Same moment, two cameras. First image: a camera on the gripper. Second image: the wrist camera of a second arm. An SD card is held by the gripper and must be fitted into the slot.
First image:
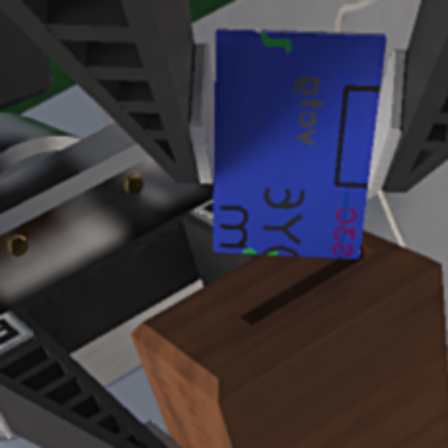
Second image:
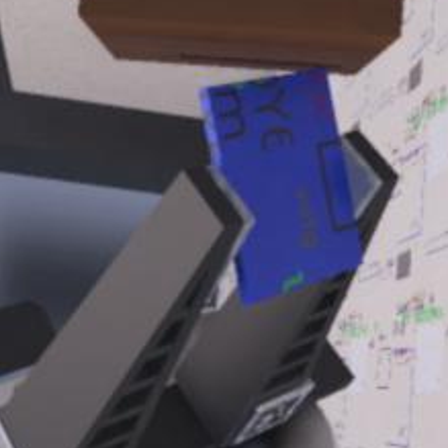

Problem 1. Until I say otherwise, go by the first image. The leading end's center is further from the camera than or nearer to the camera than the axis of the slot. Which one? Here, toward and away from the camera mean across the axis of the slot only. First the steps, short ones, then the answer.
The first image: leading end at [285, 253], slot at [308, 283]
The second image: leading end at [265, 77], slot at [261, 61]
Let g be the gap along the axis, d the offset away from the first image's camera, and s the offset to the right in the first image
s ≈ -2.7 mm
In the first image it looks 5.5 mm out along the axis: 0.86 g + 0.5 d + 0.01 s = 5.5
In the second image it looks 2.3 mm out along the axis: 0.99 g - 0.12 d + 0.08 s = 2.3
Solving: g = 3.2 mm, d = 5.5 mm
Final answer: Further

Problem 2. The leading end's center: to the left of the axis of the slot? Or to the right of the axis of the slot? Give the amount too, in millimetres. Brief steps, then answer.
Leading end at [285, 253], slot at [308, 283]
Gap along the axis ≈ 3.2 mm
Pushed straight in, it lands at [289, 270]
Its miss has a component of 16.3 px to the left
Scale that way ≈ 6.1 px/mm
Offset = 16.3 / 6.1 = 2.7 mm
Final answer: Left, 2.7 mm

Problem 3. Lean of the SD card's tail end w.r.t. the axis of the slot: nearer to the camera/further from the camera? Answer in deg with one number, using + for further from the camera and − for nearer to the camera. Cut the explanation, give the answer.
5

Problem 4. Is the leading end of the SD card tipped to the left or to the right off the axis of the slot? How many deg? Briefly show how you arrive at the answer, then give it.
Leading end at [285, 253]
30 mm back along its center line: [299, 48]
If it were straight, that would be at [244, 61]
The difference has a component of 57.0 px to the right
At about 7.21 px/mm, that's 57.0 / 7.21 = 7.9 mm
Its tail end leans asin(7.9 / 30) = 15° that way, so its leading end points to the left
Final answer: Left, 15°

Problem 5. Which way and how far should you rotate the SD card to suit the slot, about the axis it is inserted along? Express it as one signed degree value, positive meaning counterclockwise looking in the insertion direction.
+37°

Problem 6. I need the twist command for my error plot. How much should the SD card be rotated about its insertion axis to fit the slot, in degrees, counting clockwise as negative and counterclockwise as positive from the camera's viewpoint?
37°

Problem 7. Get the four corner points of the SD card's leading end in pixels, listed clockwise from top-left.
[214, 247], [358, 254], [358, 259], [213, 252]

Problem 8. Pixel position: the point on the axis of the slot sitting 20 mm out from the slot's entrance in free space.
[285, 163]

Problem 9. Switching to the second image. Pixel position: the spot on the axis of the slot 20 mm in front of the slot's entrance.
[251, 188]

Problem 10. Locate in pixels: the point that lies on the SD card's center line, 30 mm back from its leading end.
[303, 271]

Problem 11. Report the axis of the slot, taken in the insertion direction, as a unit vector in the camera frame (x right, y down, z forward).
[0.07, -1.00, -0.05]

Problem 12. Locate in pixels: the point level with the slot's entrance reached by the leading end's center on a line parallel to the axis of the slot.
[266, 56]
